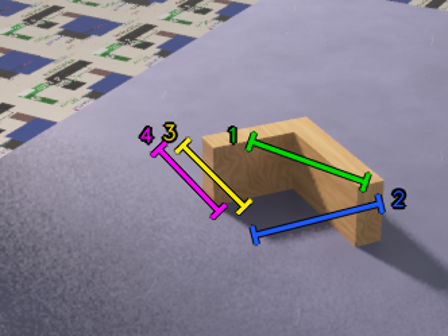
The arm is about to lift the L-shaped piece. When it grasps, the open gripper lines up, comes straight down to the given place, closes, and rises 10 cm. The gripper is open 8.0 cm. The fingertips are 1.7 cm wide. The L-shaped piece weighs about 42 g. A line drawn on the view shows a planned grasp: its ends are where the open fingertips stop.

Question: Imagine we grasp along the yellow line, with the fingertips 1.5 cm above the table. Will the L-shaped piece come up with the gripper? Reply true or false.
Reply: true
